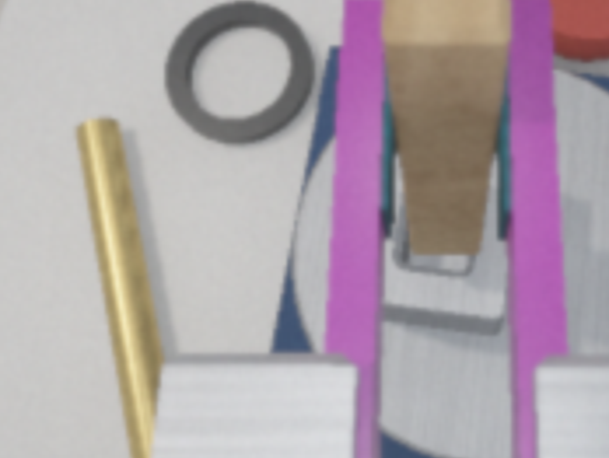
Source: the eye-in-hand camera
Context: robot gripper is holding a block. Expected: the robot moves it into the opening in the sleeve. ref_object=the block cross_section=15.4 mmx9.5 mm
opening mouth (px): [439, 214]
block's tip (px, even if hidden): [446, 202]
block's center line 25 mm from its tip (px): [446, 140]
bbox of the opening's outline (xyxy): [399, 160, 478, 270]
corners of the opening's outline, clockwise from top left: [414, 160], [478, 168], [465, 270], [399, 261]
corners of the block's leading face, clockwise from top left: [418, 156], [473, 156], [474, 251], [417, 250]
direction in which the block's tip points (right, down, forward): [0.01, 0.42, 0.91]
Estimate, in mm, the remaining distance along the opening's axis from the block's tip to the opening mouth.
Unclear when looking along the axis: probably 6 to 22 mm. A look from the side would settle it.
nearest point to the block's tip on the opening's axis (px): [434, 193]
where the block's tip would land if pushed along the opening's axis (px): [449, 222]
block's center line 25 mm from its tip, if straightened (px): [437, 156]
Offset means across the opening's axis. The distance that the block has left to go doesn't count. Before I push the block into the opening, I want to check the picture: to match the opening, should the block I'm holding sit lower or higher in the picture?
higher
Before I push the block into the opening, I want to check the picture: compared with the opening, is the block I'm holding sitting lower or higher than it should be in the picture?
lower
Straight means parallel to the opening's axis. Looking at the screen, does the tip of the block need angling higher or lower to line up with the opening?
Higher
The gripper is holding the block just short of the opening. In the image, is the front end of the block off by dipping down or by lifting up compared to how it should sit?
down
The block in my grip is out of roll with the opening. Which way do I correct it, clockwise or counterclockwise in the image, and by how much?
Clockwise, by 8°.
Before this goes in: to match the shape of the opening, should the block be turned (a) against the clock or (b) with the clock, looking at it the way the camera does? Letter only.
b
